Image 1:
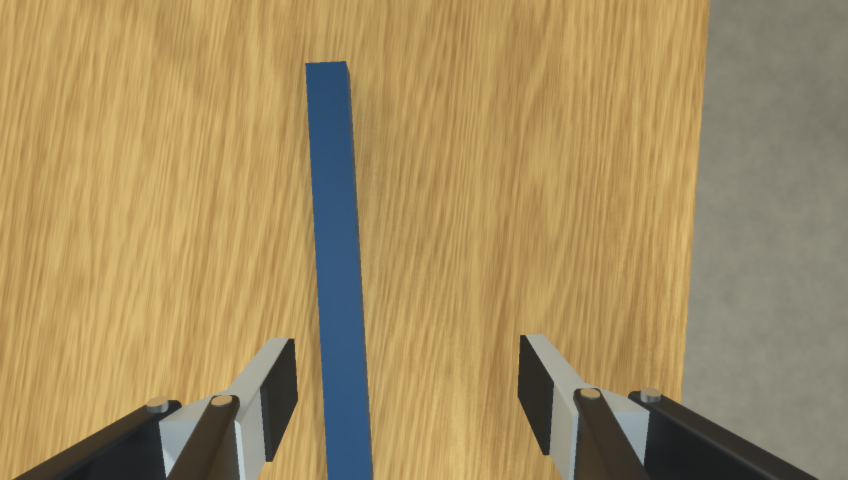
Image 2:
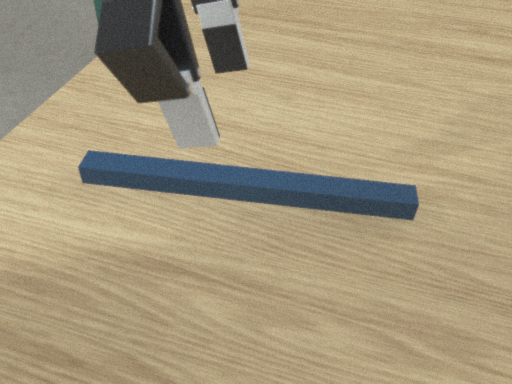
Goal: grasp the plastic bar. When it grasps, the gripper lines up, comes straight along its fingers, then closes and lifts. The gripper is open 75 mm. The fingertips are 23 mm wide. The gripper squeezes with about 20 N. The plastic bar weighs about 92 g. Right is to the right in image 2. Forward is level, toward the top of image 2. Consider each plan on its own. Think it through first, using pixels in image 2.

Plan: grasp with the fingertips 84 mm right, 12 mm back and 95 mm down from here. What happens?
Open fingertips: (330, 265) and (336, 190)
Their height above the table: 12 mm
Way in: a finger hits the plastic bar at (321, 182).
Answer: A finger hits the plastic bar on the way in.

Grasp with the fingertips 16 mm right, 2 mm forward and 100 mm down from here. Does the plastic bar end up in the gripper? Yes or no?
Open fingertips: (230, 251) and (251, 181)
Their height above the table: 6 mm
Way in: a finger hits the plastic bar at (234, 166).
Answer: No

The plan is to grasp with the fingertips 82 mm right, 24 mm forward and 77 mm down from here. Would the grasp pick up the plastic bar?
Open fingertips: (325, 208) and (333, 145)
Their height above the table: 29 mm
Way in: clear.
Between the pads: nothing. They close 9 mm short of it.
Answer: No.

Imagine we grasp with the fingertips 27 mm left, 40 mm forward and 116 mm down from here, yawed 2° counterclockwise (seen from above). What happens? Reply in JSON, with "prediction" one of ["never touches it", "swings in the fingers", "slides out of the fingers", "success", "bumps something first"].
Open fingertips: (179, 225) and (201, 164)
Their height above the table: -9 mm
Way in: a finger hits the table at (159, 217).
Answer: {"prediction": "bumps something first"}

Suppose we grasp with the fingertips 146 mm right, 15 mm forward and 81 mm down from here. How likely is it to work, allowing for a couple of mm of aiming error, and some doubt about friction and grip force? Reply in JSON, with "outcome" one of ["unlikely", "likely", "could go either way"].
Open fingertips: (417, 223) and (411, 157)
Their height above the table: 26 mm
Way in: clear.
Between the pads: nothing. They close 6 mm short of it.
Answer: {"outcome": "unlikely"}

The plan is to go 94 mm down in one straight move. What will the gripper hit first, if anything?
Path of the gripper's tip: (217, 102) to (220, 210)
Height above the table: 107 mm to 13 mm
After 87 mm, a finger hits the plastic bar at (218, 169).
Answer: The plastic bar

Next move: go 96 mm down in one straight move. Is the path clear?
Path of the gripper's tip: (217, 102) to (220, 212)
Height above the table: 107 mm to 10 mm
After 88 mm, a finger hits the plastic bar at (218, 169).
Answer: No
